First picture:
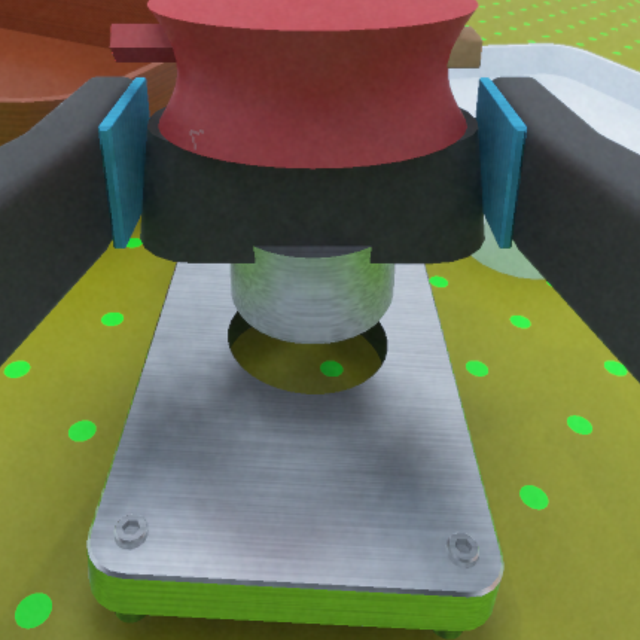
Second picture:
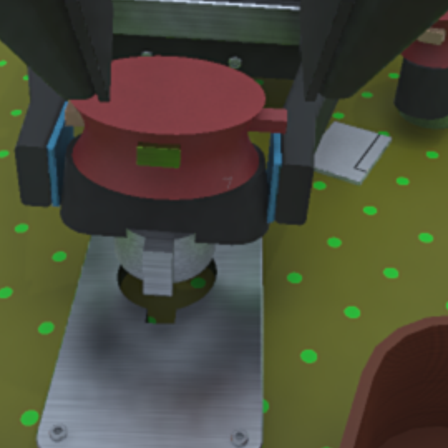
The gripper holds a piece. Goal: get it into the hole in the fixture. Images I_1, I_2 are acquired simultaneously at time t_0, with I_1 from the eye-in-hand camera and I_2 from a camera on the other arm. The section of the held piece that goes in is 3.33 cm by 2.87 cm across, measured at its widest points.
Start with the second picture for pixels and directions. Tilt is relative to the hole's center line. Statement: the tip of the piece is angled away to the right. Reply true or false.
false
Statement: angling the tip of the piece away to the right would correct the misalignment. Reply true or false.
true
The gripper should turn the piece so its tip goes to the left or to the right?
So the tip goes to the right.
